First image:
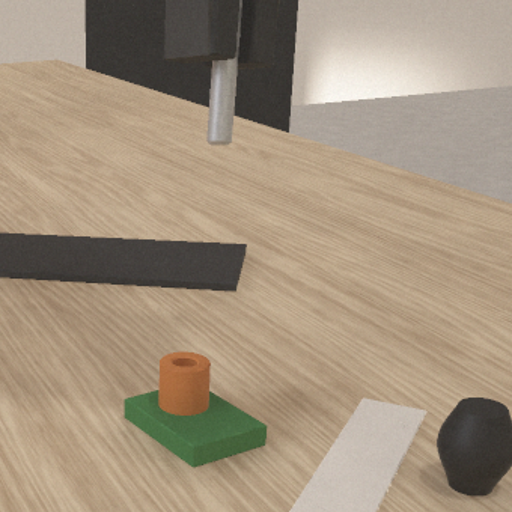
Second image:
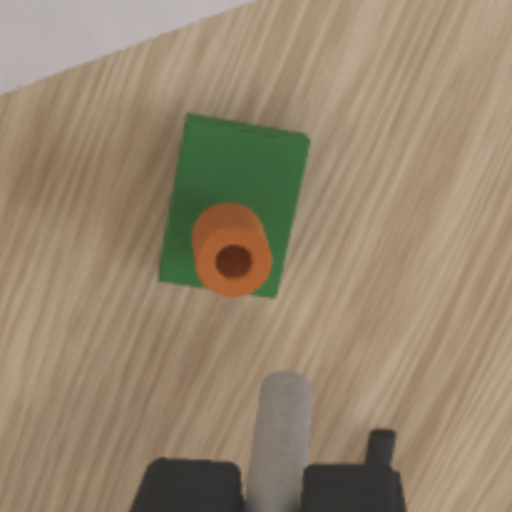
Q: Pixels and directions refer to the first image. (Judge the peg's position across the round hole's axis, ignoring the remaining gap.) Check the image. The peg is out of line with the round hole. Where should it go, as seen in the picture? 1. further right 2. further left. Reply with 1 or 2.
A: 2

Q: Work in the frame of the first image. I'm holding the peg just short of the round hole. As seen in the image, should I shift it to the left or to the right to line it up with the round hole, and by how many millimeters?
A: To the left, 7.7 mm

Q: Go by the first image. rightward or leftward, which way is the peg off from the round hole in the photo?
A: rightward

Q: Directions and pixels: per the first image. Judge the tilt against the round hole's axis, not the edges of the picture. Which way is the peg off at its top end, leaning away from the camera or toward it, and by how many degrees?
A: Away from the camera, 14°

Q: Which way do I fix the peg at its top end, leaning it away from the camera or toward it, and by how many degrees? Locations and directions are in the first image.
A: Toward the camera, 14°

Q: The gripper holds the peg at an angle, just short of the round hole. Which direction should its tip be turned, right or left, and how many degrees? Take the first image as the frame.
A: Right, 2 degrees

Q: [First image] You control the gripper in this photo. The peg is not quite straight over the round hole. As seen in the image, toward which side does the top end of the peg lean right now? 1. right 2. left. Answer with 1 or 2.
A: 1

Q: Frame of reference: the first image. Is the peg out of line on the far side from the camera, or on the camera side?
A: On the camera side, 8.4 mm.

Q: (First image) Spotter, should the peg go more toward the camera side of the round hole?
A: No

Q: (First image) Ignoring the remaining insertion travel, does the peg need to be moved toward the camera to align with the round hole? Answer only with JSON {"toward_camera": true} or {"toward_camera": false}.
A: {"toward_camera": false}
